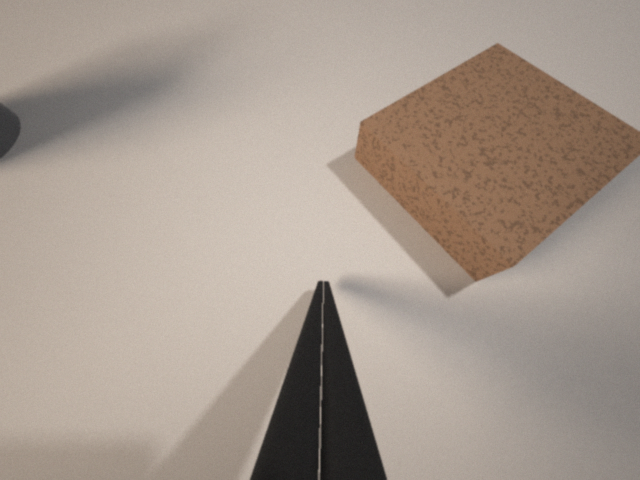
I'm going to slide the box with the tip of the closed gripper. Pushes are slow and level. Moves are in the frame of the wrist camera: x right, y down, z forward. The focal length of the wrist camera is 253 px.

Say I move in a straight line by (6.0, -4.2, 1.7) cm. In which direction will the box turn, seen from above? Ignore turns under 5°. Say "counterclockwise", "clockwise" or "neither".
neither

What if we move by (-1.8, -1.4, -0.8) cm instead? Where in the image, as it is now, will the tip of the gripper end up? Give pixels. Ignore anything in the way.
(278, 254)

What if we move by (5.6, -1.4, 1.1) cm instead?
(441, 251)
